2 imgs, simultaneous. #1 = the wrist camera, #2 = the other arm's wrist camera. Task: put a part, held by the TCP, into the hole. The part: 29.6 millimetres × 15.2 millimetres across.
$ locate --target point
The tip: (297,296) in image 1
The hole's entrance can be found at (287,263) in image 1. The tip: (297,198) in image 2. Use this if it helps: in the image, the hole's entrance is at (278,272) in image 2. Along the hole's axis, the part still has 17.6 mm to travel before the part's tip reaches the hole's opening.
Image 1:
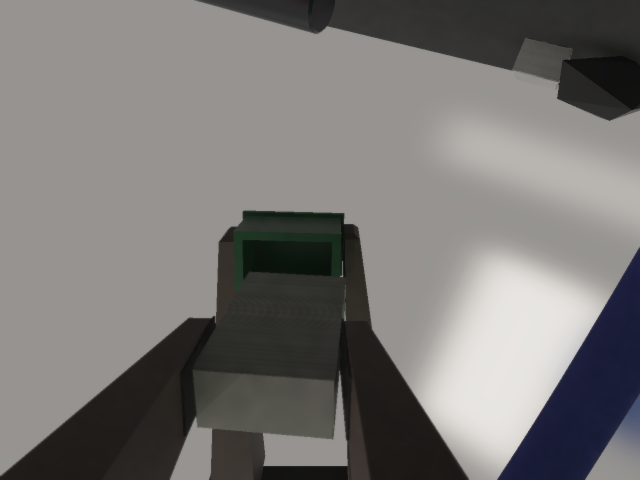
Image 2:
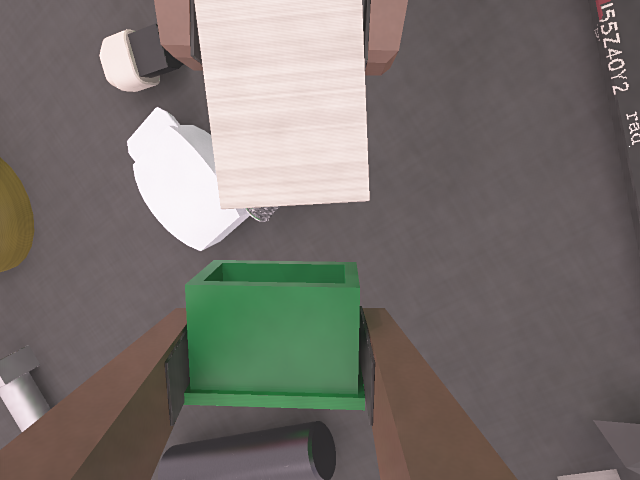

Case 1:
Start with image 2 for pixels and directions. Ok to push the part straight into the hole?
Not yet. Swing the part's rear end 4 degrees right and 4 degrees away from the camera, pivoting on its tip. Move the part 4 mm left and 5 mm away from the camera. Then slide it straight in.
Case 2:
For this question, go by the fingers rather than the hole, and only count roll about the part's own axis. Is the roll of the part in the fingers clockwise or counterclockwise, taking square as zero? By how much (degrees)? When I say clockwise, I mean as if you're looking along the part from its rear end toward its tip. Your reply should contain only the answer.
0 degrees
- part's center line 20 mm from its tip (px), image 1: (286,330)
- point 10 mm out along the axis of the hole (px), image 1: (283,273)
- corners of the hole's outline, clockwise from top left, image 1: (242,239), (332,242), (330,287), (243,284)
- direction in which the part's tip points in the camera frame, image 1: [0.10, -0.34, 0.94]
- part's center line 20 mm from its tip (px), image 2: (290,100)
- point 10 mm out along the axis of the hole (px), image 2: (278,229)
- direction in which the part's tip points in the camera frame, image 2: [0.07, 0.96, 0.26]
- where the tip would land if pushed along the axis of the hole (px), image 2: (298,278)
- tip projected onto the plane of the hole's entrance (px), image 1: (301,276)
